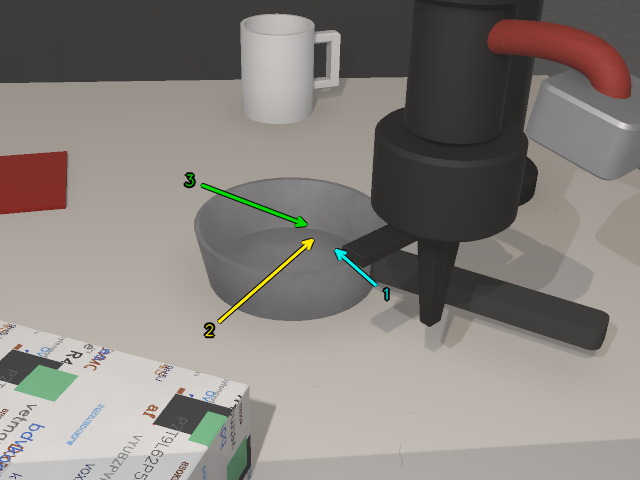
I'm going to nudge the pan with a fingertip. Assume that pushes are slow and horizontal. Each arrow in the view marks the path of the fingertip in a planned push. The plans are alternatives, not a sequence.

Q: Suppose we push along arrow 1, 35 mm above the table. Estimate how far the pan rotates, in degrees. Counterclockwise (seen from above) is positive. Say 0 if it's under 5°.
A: 0

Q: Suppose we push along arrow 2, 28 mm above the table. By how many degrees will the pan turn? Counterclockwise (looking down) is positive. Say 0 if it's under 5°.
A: 0
